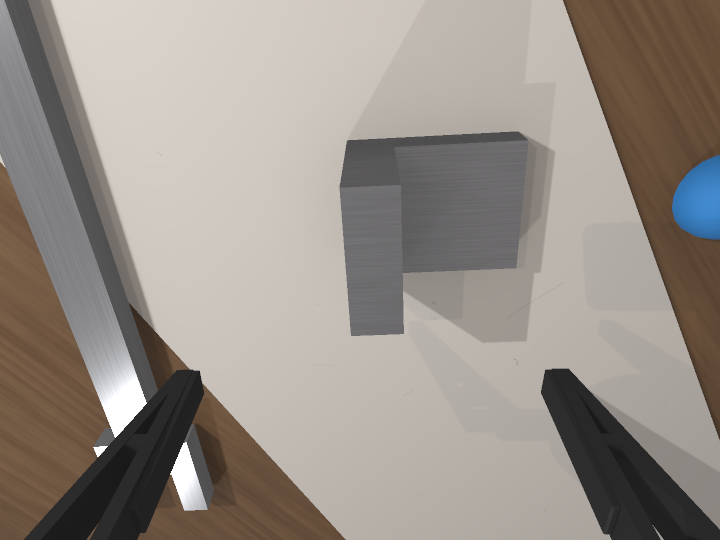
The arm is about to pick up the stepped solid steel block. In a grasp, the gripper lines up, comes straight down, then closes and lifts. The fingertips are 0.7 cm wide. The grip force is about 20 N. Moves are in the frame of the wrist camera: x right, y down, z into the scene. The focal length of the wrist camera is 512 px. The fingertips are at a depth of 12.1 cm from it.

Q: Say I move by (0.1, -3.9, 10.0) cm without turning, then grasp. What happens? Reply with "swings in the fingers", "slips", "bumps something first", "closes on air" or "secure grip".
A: secure grip

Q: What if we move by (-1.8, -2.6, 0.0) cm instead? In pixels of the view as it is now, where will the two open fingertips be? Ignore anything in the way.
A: (125, 271) and (464, 269)

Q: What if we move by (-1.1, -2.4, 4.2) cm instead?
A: (209, 278) and (460, 276)

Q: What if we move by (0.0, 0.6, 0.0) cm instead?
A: (202, 405) and (542, 404)
